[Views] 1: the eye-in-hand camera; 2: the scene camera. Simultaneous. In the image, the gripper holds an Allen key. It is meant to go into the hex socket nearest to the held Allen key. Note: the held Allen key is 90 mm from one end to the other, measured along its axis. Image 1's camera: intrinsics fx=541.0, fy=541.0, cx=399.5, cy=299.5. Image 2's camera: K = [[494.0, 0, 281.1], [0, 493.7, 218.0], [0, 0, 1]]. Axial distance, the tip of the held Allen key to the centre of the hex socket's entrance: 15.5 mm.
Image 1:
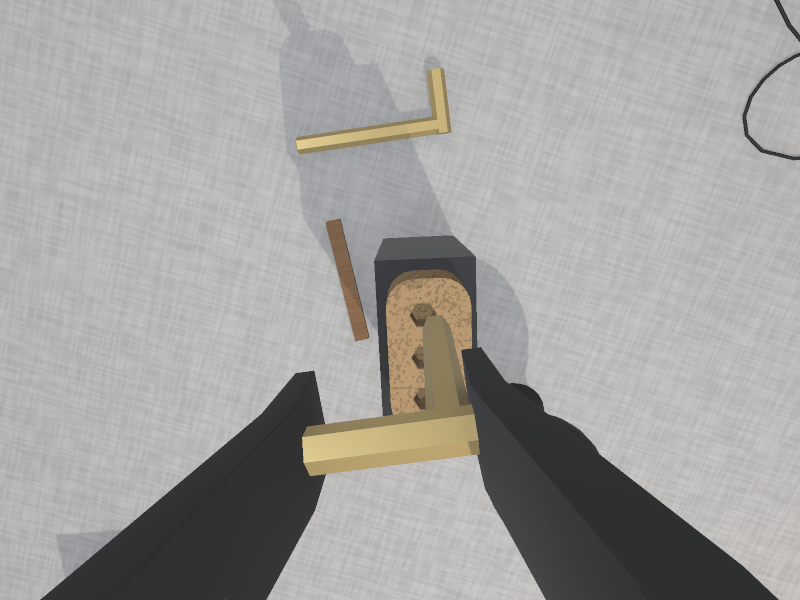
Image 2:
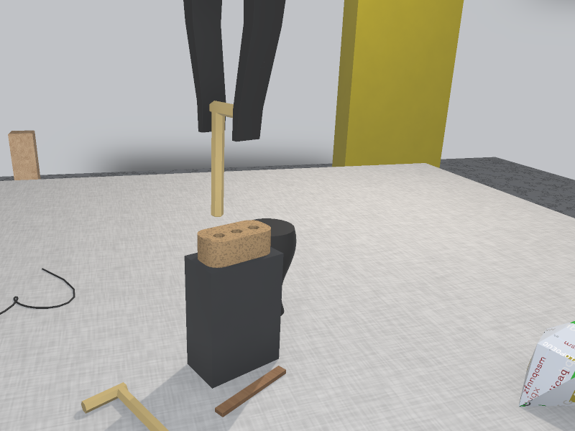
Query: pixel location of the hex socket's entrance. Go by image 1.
(423, 315)

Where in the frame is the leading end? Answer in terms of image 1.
(436, 327)

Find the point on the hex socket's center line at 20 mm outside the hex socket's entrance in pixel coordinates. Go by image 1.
(425, 328)

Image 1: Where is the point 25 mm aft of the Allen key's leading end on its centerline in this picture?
(438, 347)

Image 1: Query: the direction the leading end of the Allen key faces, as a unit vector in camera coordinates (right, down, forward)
[0.03, -0.20, 0.98]

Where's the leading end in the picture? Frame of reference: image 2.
(217, 215)

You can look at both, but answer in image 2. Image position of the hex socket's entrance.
(218, 235)

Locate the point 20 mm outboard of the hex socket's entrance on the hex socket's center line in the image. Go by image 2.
(218, 211)

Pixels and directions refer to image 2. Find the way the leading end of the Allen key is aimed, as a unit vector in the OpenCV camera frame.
[-0.05, 0.94, 0.34]

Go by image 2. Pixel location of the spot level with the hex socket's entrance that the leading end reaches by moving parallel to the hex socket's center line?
(217, 233)

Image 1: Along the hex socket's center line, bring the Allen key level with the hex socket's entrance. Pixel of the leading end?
(433, 317)

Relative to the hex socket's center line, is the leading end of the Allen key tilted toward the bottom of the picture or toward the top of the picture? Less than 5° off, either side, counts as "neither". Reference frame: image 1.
neither

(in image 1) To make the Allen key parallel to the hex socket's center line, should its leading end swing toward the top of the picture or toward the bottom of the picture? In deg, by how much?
0°

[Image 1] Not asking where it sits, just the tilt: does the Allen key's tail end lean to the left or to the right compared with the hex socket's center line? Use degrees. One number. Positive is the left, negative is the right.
1

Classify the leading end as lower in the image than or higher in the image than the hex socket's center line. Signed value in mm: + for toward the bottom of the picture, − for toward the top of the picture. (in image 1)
0.8

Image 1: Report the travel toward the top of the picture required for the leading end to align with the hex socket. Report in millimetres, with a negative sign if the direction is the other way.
0.8

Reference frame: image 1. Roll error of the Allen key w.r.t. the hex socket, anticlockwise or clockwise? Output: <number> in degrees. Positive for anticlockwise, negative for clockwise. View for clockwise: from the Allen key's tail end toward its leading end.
6

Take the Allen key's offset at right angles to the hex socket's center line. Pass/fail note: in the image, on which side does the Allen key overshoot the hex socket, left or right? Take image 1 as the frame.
Right

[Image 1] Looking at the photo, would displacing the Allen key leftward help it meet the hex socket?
Yes
